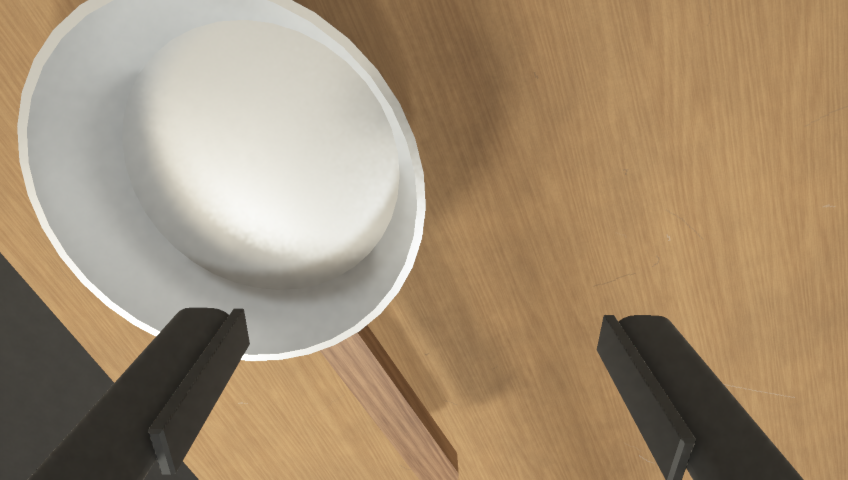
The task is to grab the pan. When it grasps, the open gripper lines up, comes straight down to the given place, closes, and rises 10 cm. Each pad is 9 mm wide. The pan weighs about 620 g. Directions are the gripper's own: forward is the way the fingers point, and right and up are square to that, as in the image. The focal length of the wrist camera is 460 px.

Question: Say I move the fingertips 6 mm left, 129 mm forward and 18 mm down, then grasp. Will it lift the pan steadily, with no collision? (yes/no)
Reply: no

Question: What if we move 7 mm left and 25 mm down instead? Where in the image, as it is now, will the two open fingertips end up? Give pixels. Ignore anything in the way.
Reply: (234, 414) and (552, 419)

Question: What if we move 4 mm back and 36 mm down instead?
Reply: (262, 460) and (579, 466)

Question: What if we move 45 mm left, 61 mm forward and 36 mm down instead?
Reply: (198, 309) and (404, 313)

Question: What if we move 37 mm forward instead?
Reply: (293, 252) and (556, 257)
